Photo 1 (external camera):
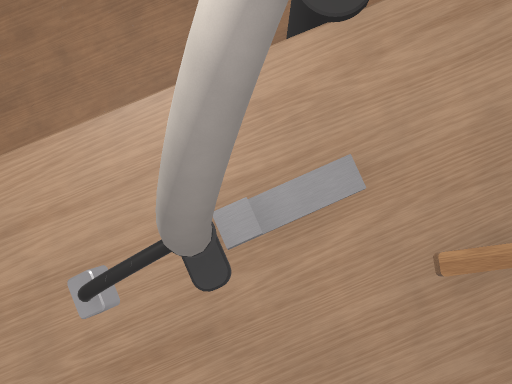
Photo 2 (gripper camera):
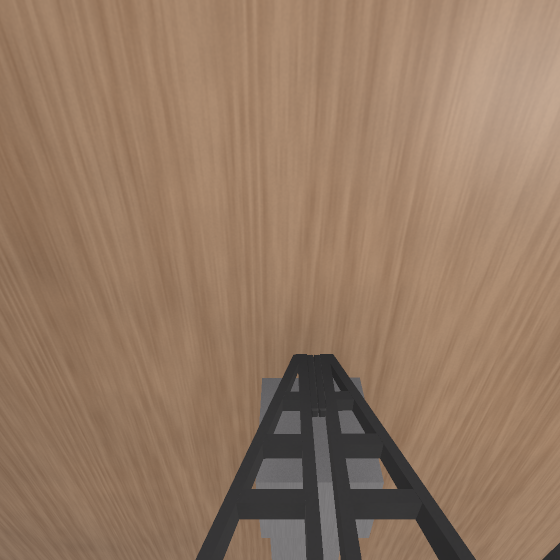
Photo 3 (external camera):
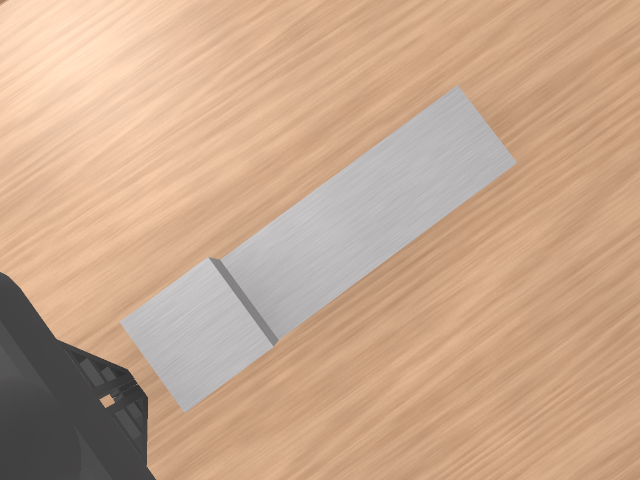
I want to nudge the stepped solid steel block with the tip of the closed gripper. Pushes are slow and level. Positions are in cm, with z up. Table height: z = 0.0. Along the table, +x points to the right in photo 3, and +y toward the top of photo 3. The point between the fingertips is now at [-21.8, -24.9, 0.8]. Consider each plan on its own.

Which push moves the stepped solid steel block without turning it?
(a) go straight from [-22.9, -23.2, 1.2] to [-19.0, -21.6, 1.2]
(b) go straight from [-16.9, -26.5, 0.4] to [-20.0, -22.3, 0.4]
(a)
